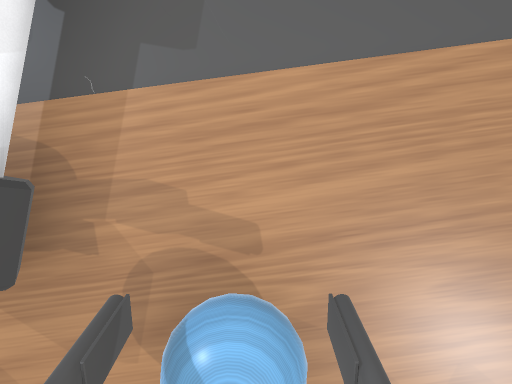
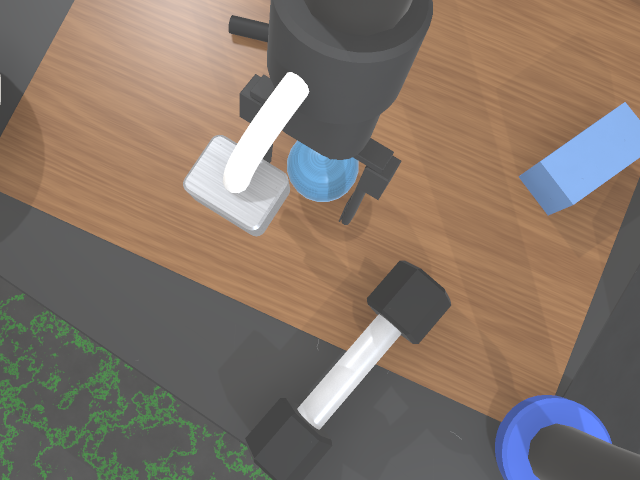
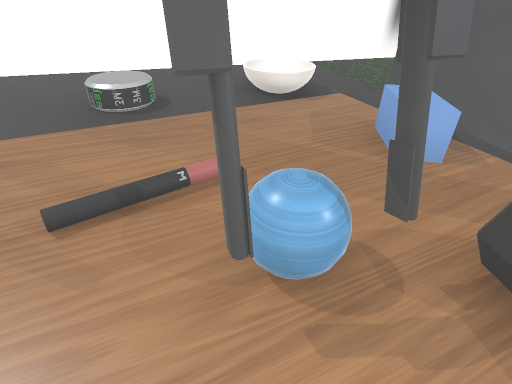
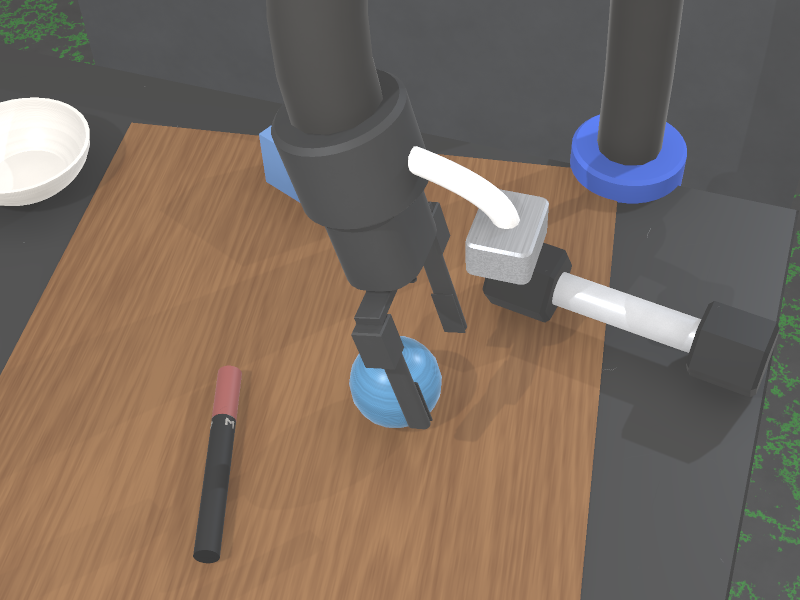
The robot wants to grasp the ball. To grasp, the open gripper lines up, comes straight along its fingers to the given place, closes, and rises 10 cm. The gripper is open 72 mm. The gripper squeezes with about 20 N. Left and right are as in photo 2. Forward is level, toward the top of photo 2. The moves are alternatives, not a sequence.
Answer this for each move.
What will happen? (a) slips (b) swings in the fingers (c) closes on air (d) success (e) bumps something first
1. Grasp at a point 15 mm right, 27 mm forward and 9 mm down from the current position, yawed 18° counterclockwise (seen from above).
d
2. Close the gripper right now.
a
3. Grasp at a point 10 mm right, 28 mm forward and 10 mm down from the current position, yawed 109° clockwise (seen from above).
d
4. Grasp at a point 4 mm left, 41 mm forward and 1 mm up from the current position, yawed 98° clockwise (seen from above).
a
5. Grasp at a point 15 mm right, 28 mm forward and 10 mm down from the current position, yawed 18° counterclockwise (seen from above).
d
